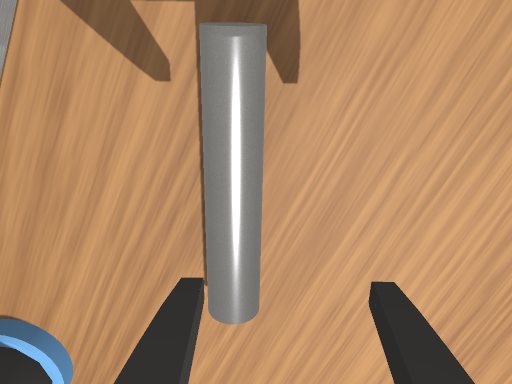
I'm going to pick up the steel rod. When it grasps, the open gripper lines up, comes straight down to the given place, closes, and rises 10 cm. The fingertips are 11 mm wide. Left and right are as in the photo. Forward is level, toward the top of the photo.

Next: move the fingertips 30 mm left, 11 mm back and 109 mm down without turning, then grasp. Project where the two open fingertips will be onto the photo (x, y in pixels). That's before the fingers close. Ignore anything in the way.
(177, 192) and (277, 194)

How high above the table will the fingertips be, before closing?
26 mm

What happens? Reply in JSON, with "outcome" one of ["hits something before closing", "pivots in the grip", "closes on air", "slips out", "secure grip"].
{"outcome": "slips out"}

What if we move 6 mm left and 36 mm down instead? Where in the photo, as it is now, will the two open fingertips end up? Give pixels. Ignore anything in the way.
(199, 237) and (336, 240)
